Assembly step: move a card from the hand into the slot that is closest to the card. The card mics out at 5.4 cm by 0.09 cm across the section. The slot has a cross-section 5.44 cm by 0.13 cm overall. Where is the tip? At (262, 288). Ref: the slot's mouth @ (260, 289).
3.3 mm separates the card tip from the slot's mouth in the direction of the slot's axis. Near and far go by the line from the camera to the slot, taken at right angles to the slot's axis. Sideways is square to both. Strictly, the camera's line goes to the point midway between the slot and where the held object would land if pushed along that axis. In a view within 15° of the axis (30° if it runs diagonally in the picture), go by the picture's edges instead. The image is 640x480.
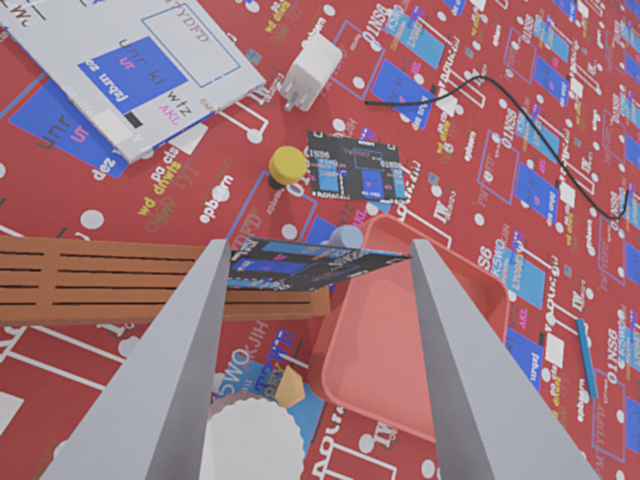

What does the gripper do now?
Roll the card 2 degrees anticlockwise, as seen from its back end. Then guide it straight in.
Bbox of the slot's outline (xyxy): [207, 287, 307, 291]
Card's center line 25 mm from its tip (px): (277, 280)
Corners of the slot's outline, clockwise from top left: (207, 287), (307, 288), (307, 291), (207, 290)
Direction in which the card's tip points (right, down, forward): [-0.41, 0.26, 0.88]
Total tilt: 0 degrees
